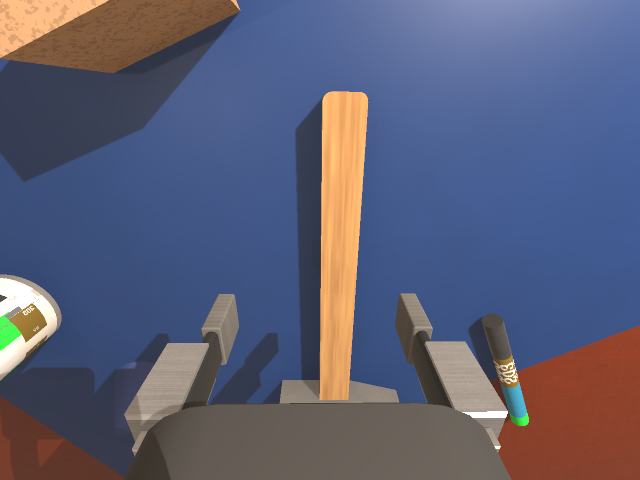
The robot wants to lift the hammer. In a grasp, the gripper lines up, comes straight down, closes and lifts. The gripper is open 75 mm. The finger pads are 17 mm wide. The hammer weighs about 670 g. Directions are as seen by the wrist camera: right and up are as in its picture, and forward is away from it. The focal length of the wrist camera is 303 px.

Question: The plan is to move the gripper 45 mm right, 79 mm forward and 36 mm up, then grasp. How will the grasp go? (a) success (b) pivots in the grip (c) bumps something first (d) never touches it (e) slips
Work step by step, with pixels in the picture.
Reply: Open fingertips: (328, 236) and (430, 236)
Their height above the table: 9 mm
Way in: a finger hits the hammer at (328, 254).
Answer: c

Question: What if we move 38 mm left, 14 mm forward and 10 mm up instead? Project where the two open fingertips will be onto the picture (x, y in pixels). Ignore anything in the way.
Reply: (171, 285) and (317, 284)

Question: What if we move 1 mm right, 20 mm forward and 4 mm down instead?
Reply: (250, 309) and (389, 309)

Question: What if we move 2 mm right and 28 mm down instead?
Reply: (242, 371) and (401, 370)
